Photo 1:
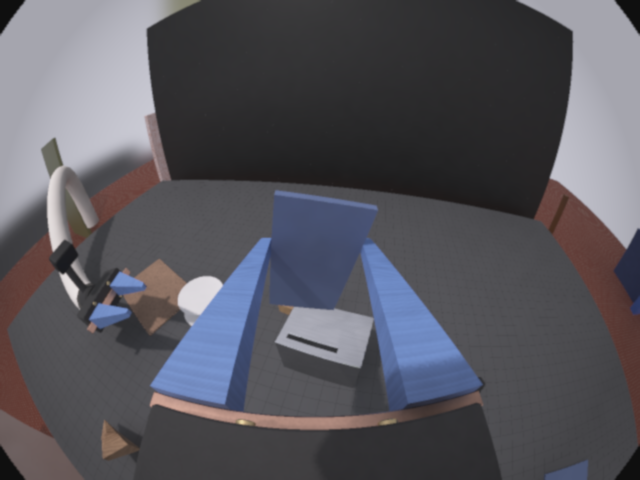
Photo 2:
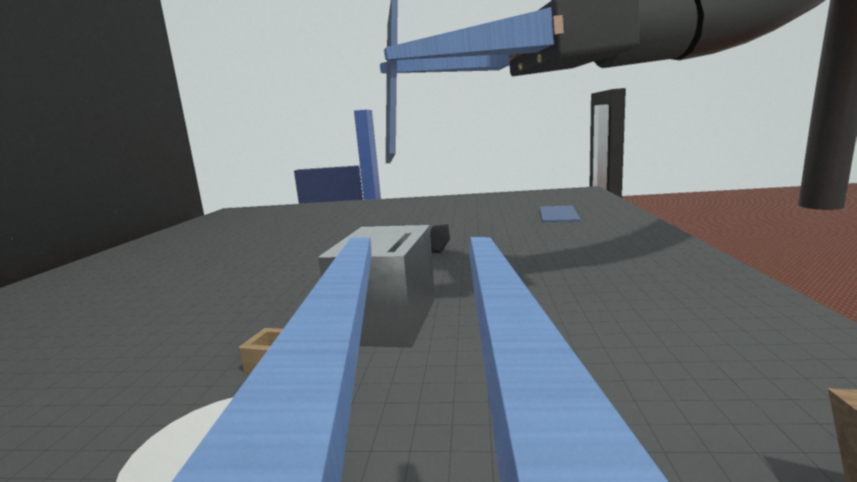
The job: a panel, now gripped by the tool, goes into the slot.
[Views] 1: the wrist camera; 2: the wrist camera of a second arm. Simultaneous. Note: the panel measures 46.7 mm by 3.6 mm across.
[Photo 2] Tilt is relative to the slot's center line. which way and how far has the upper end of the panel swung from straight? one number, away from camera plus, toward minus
+12°

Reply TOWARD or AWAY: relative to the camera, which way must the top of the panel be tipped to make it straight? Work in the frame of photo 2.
TOWARD

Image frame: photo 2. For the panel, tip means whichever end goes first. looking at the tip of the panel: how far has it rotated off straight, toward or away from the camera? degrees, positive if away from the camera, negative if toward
-12°

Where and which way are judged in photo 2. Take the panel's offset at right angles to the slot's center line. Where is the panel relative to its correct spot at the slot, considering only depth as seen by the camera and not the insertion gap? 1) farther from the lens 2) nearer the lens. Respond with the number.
2

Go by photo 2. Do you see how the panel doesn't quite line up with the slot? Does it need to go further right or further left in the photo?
It needs to go further right.

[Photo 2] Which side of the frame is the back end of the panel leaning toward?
Right
